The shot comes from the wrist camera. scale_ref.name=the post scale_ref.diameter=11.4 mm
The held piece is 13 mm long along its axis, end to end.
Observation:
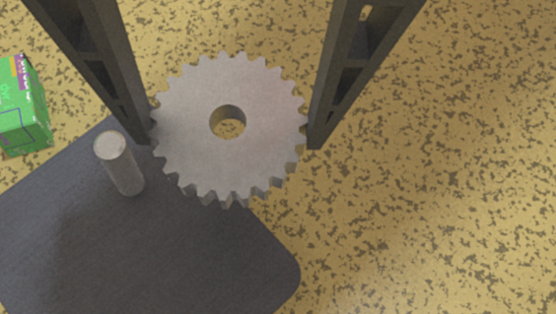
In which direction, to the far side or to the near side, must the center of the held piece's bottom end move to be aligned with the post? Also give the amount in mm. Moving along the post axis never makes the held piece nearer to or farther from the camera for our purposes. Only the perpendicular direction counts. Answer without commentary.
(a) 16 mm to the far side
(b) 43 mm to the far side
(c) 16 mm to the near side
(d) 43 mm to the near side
a
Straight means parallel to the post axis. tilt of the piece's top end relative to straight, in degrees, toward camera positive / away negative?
+4.9°
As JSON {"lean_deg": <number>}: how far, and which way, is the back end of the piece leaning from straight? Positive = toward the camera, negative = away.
{"lean_deg": 4.9}
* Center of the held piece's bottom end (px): (230, 135)
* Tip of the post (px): (108, 143)
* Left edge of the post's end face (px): (96, 147)
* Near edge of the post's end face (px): (111, 154)
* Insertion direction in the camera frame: [0.01, 0.43, 0.90]
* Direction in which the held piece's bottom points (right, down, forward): [0.04, 0.34, 0.94]
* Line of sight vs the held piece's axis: 19.3°
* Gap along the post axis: 12 mm
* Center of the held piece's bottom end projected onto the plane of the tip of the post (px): (230, 149)
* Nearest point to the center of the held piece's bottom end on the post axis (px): (100, 128)
